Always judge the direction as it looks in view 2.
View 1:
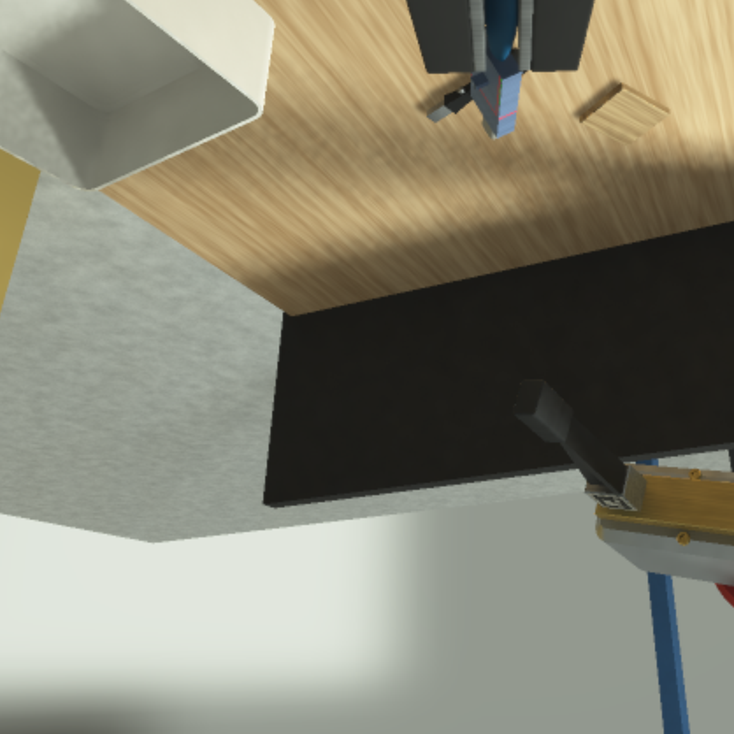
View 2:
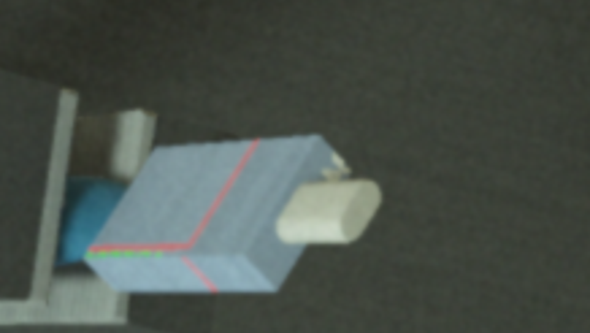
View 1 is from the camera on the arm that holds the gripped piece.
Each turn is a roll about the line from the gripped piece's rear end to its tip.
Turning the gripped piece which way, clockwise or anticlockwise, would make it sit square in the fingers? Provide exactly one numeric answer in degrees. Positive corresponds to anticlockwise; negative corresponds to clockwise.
28
